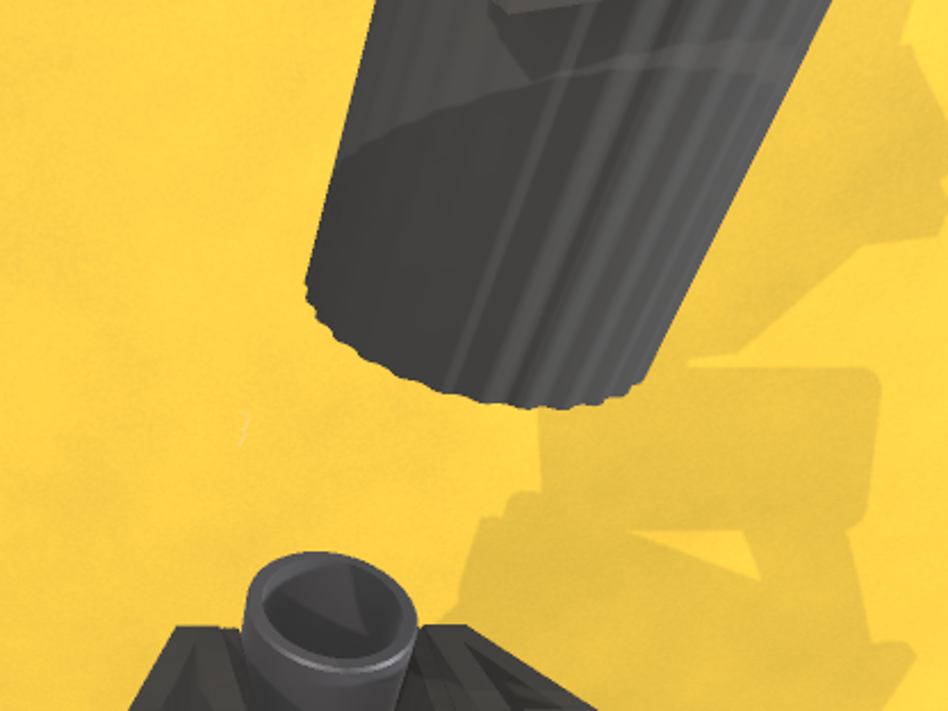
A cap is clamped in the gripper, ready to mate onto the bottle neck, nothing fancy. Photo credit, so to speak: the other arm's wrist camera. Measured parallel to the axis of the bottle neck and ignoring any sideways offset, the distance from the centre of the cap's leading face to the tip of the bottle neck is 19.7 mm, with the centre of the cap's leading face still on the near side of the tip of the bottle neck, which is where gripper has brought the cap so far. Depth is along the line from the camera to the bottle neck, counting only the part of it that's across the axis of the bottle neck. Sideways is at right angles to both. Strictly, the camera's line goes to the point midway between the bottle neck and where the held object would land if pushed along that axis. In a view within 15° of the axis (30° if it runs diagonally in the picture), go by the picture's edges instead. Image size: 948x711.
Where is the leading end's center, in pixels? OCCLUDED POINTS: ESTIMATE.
(471, 313)
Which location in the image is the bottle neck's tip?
(331, 606)
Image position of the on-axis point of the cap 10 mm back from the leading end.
(544, 114)
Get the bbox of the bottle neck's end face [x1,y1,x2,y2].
[246, 549, 418, 670]
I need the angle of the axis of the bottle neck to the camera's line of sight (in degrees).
46°
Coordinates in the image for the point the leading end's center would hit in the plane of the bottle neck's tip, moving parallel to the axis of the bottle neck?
(393, 596)
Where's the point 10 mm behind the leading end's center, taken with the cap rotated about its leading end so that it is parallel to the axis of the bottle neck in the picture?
(527, 114)
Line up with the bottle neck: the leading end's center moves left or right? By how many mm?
left, 3 mm
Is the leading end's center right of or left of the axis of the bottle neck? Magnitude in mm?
right, 3 mm
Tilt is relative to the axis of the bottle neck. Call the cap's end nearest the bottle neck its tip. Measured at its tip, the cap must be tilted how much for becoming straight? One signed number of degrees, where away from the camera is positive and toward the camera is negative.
+2°
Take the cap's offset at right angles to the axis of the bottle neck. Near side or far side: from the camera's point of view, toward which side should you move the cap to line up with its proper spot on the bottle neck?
Near side
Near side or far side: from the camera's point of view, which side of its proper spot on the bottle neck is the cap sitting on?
Far side
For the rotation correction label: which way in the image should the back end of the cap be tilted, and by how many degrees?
Left, 4°
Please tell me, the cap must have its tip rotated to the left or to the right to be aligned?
To the right.
